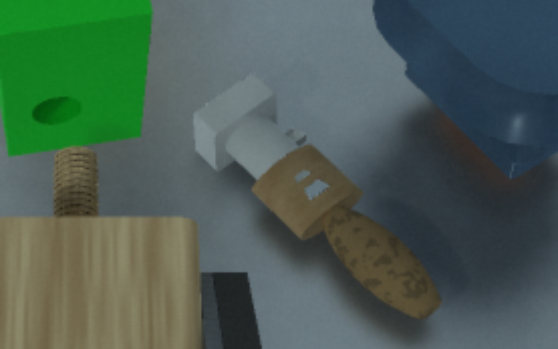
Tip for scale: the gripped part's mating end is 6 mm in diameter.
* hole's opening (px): (56, 111)
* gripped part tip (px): (75, 157)
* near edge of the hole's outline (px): (54, 97)
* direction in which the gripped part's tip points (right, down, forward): [0.01, -0.90, 0.43]
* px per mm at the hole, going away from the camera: 3.7
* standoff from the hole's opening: 12.2 mm
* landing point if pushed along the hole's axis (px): (61, 80)

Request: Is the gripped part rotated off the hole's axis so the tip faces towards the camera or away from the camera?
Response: away

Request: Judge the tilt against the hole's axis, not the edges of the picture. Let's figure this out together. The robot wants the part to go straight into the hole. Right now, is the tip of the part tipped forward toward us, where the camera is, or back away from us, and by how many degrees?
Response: Back away from us, 5 degrees.

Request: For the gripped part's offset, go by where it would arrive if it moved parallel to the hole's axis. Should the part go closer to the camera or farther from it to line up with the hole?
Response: Farther

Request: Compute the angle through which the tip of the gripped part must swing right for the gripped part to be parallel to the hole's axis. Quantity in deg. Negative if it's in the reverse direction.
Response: -9

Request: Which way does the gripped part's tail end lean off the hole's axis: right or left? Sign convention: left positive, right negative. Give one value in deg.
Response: 9
